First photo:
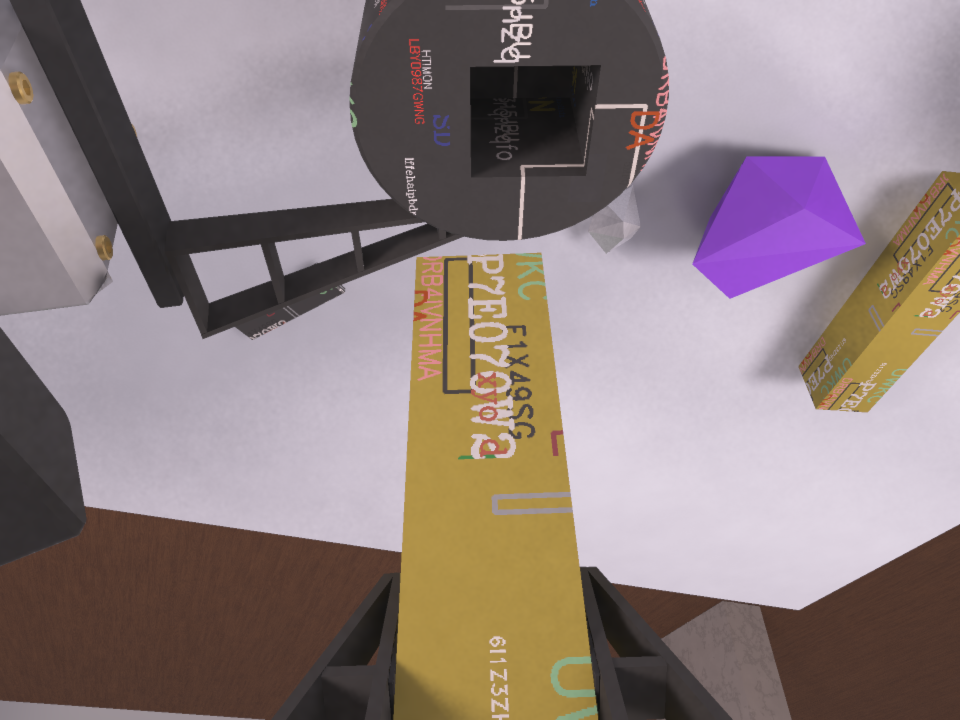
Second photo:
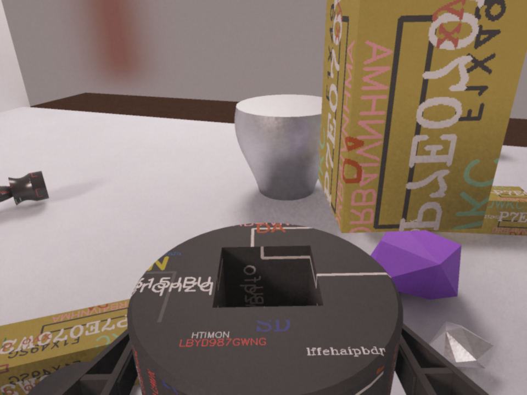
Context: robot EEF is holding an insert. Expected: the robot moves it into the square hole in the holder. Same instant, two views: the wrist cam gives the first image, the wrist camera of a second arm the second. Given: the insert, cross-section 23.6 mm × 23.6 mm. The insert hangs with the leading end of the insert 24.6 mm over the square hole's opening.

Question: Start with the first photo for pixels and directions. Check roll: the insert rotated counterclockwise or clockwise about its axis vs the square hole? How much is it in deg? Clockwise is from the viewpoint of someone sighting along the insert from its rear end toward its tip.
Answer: counterclockwise, 2°
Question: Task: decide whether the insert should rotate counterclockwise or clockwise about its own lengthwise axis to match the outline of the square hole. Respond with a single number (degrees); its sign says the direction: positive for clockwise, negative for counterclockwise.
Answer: 2
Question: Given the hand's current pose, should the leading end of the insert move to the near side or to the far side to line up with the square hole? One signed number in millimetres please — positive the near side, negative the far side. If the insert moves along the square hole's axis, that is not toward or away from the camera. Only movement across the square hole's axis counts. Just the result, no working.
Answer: 23
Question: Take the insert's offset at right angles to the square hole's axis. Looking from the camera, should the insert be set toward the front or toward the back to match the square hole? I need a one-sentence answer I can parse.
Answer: It should be set toward the front.
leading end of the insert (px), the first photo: (480, 299)
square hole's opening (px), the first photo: (531, 124)
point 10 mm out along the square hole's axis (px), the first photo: (535, 154)
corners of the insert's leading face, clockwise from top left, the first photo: (416, 257), (541, 252), (537, 336), (426, 340)
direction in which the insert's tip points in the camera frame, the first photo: [-0.02, -0.76, 0.65]
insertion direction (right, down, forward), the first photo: [-0.02, -0.76, 0.65]
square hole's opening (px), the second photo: (266, 273)
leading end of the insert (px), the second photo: (388, 200)
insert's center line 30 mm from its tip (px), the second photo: (410, 33)
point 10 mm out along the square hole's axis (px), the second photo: (266, 238)
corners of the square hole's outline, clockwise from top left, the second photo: (221, 247), (310, 245), (323, 305), (212, 307)
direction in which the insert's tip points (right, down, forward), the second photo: [0.02, 0.90, 0.43]
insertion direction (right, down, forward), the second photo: [0.02, 0.90, 0.43]
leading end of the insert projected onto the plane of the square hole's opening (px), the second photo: (375, 300)
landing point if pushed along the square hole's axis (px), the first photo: (477, 221)
